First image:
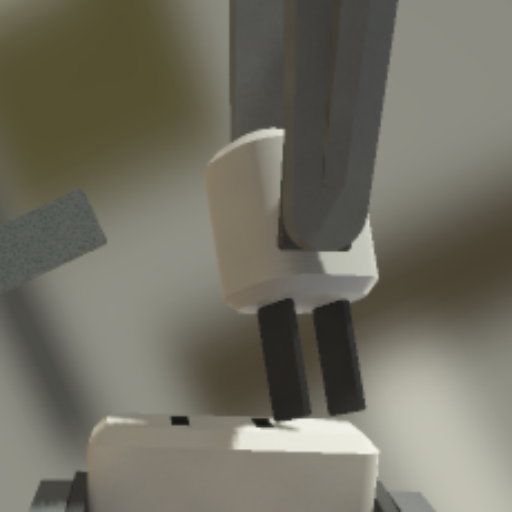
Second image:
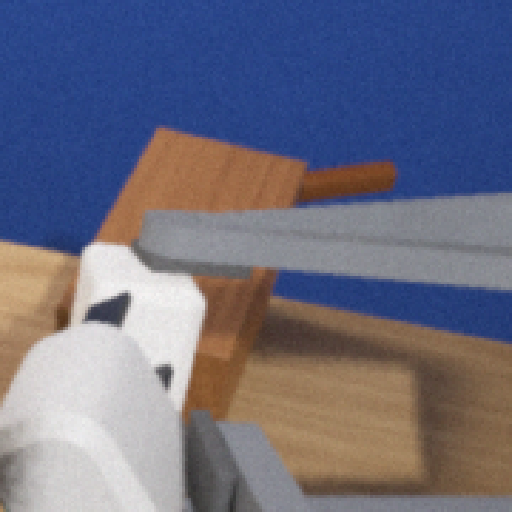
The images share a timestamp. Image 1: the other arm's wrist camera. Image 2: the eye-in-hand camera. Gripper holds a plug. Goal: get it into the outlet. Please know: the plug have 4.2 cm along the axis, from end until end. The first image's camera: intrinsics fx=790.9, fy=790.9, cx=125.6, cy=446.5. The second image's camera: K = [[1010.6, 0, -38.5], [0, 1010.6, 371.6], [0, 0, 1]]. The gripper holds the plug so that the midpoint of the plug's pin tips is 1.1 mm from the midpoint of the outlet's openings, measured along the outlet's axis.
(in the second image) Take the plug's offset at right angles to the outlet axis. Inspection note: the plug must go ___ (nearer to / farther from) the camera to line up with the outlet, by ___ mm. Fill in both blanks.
Farther from, 15 mm
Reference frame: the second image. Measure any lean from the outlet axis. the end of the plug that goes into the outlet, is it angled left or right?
right
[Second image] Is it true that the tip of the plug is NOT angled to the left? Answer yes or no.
yes
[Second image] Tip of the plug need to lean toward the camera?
No
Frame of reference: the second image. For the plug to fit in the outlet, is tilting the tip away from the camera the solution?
Yes
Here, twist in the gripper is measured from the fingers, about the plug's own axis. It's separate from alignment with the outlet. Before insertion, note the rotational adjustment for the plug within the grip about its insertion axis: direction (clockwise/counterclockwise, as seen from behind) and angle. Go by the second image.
Clockwise, 33°
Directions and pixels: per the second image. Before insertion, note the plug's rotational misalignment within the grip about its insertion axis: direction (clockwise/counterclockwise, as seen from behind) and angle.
Counterclockwise, 33°
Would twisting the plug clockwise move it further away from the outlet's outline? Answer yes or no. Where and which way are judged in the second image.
No
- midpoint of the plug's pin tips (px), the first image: (320, 416)
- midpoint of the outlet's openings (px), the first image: (221, 422)
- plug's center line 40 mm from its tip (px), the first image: (281, 164)
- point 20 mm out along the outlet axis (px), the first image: (227, 289)
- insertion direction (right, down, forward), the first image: [-0.02, 0.98, 0.22]
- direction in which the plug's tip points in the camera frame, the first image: [0.15, 0.99, -0.04]
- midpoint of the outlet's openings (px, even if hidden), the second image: (120, 430)
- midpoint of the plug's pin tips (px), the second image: (132, 336)
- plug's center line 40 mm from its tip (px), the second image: (75, 507)
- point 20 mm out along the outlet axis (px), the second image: (138, 497)
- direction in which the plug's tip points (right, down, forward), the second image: [0.29, -0.51, 0.81]
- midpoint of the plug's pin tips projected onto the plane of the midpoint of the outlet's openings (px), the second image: (131, 334)
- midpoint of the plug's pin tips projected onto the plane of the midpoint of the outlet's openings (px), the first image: (320, 423)
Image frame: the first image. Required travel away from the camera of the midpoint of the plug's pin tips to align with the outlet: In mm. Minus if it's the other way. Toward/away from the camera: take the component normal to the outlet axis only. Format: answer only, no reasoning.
-4
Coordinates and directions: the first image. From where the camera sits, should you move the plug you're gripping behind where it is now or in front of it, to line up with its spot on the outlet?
In front
